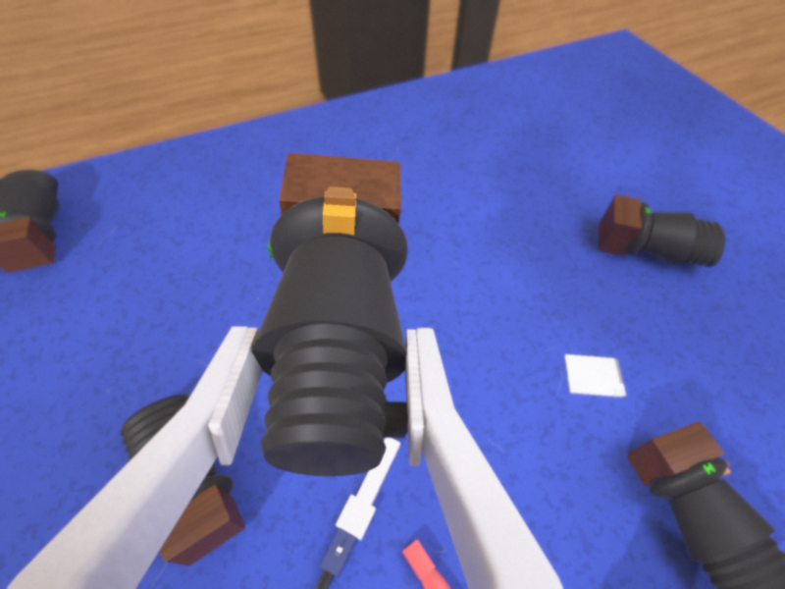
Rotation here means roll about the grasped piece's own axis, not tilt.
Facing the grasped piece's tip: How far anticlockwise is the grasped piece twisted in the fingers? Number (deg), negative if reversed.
+5
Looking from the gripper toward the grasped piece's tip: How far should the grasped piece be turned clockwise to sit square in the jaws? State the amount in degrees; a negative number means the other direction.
-5
